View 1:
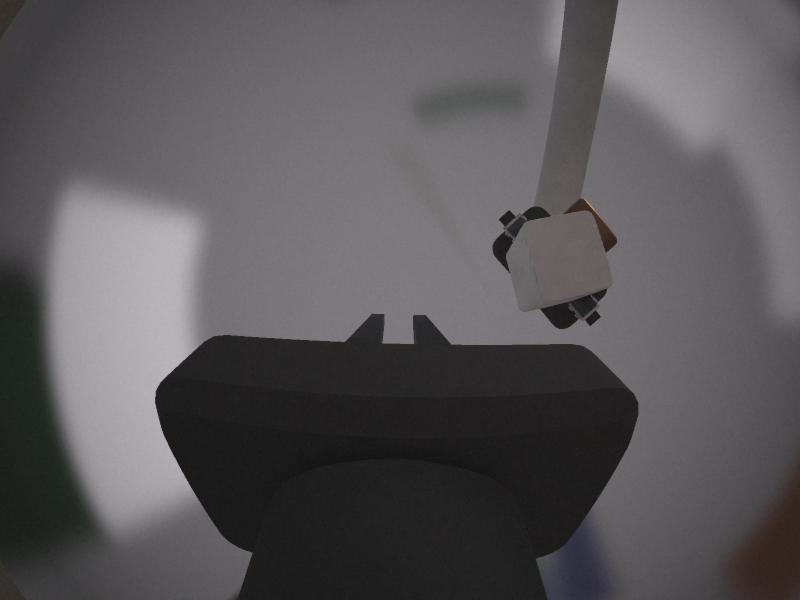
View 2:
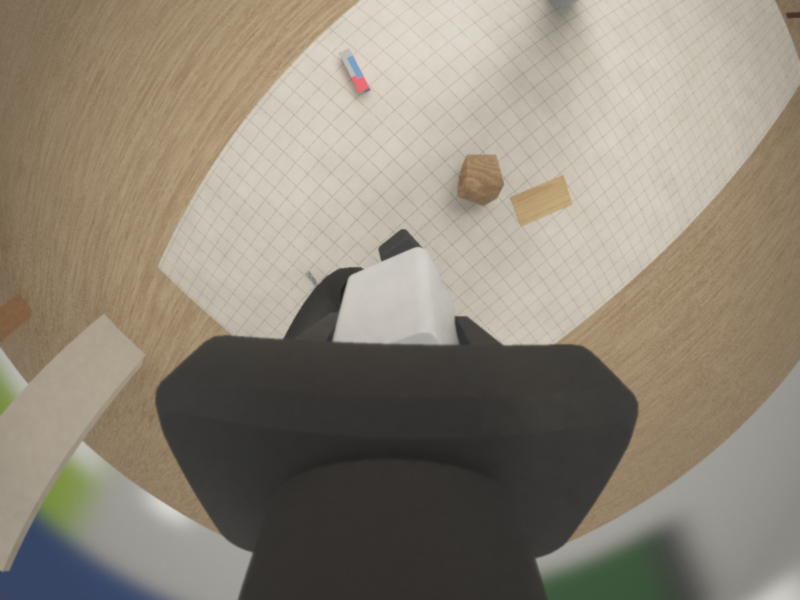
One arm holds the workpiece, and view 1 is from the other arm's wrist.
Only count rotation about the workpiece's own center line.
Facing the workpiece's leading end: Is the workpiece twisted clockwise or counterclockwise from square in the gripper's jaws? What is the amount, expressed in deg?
28 degrees clockwise
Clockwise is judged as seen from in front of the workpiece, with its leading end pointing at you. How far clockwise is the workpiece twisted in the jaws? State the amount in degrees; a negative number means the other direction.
+28
